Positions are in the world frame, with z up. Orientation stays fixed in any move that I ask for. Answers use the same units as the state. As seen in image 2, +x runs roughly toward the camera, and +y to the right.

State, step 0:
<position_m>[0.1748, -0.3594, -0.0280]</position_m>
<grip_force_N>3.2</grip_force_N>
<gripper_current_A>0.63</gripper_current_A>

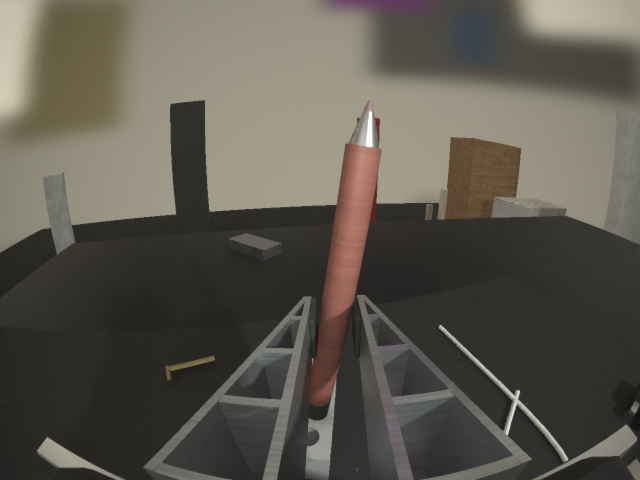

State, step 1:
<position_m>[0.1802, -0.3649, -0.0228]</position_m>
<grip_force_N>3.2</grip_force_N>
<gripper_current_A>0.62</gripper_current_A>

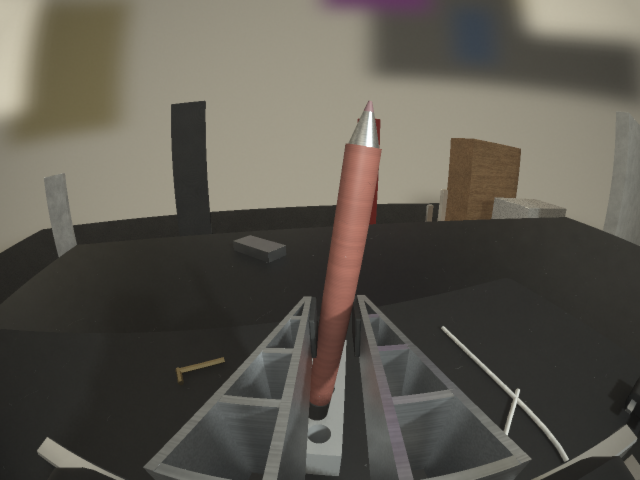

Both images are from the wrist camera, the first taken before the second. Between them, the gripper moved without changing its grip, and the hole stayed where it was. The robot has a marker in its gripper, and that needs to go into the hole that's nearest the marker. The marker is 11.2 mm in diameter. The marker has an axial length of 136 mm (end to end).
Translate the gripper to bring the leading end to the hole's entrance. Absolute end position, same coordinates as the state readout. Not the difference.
[0.1855, -0.3629, -0.0349]

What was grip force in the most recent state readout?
3.2 N

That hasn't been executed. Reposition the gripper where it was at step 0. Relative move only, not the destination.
[-0.0054, 0.0055, -0.0052]
